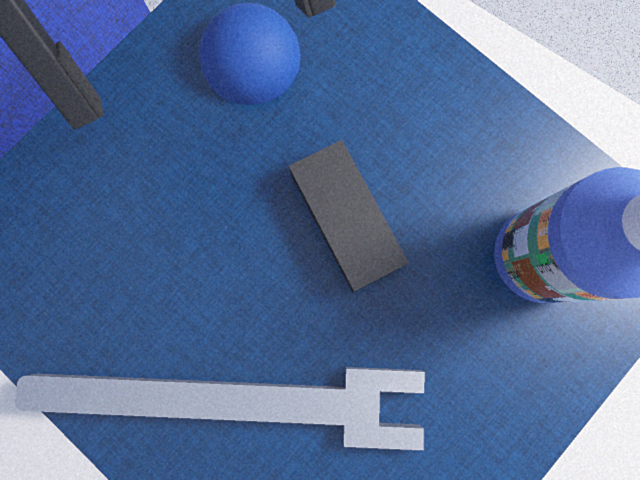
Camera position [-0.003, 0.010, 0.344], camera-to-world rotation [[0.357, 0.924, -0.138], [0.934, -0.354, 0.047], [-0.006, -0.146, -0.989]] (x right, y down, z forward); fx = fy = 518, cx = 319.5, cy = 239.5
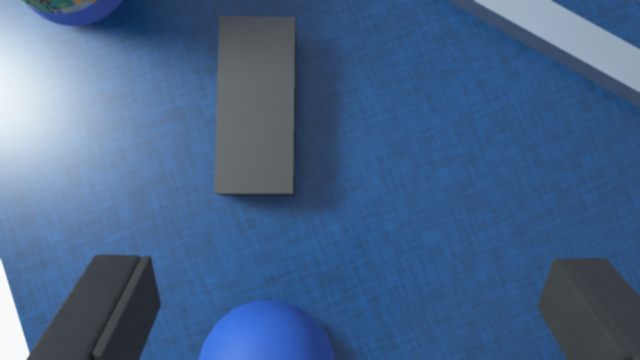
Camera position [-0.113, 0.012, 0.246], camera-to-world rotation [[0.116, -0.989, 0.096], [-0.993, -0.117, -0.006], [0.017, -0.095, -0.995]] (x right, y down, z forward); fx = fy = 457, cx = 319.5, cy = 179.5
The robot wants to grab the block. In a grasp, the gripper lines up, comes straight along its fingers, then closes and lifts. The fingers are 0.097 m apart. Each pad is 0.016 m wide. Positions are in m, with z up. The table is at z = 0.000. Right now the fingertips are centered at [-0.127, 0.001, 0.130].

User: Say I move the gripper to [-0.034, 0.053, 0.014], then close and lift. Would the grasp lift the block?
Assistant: Yes.
